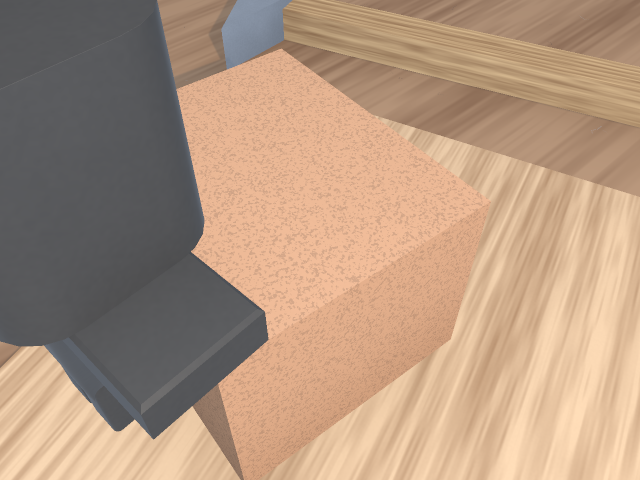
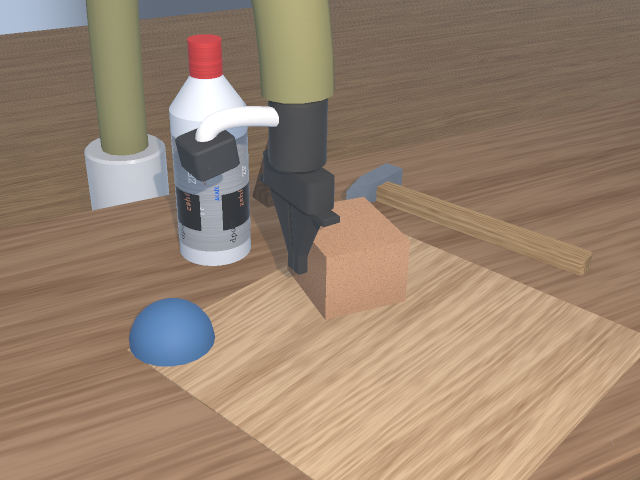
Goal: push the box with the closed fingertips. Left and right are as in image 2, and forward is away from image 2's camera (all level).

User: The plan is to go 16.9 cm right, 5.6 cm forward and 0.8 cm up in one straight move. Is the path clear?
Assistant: No
